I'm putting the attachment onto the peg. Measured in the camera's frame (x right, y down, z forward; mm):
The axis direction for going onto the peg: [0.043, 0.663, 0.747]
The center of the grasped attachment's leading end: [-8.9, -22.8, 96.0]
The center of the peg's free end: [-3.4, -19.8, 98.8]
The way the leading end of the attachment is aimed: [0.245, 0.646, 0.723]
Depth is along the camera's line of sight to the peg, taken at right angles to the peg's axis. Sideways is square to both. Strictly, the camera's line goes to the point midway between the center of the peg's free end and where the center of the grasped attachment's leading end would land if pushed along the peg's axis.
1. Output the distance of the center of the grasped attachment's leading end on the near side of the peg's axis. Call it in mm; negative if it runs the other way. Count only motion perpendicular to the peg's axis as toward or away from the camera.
-1
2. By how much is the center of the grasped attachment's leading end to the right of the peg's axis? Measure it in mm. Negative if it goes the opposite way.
-5
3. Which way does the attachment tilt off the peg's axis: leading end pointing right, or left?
right
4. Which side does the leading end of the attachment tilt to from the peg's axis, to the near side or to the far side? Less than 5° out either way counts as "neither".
neither
